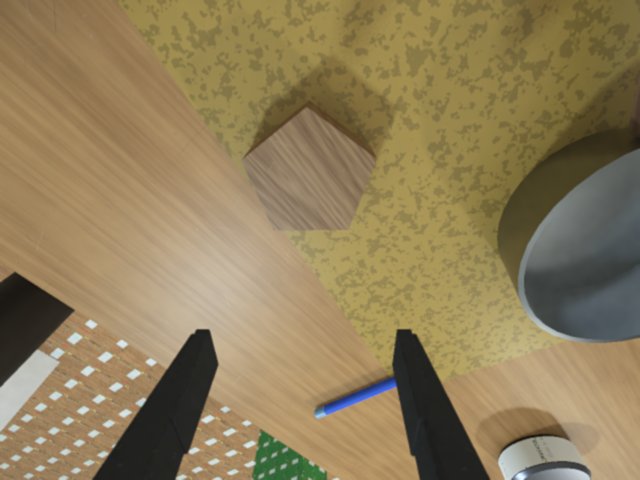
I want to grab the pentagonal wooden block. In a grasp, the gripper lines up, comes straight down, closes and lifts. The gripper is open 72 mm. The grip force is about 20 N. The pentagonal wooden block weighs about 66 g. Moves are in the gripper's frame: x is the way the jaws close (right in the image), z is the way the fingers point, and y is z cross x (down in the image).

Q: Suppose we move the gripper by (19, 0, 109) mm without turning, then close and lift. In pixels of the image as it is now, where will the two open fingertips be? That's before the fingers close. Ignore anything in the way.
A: (288, 223) and (392, 223)

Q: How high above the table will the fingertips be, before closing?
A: 13 mm

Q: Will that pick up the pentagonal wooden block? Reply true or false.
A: false

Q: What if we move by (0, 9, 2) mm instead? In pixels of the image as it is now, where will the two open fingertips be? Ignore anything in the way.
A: (220, 358) and (391, 358)

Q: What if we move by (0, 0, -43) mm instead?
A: (170, 464) and (421, 467)
